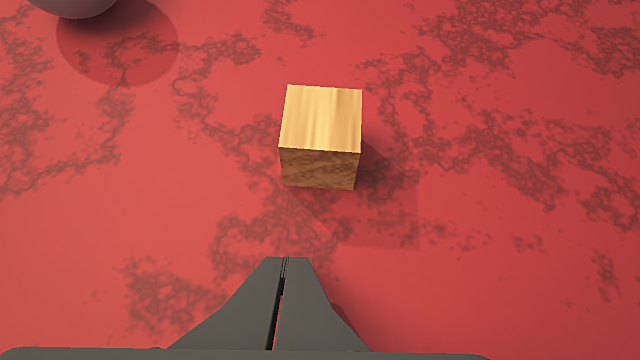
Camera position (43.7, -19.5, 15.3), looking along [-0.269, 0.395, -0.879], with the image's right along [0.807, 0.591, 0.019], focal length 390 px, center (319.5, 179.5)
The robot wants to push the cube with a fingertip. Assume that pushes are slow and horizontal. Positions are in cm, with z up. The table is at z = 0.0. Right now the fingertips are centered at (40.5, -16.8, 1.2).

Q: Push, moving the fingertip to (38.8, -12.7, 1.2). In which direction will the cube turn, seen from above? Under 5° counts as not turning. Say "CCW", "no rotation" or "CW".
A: no rotation
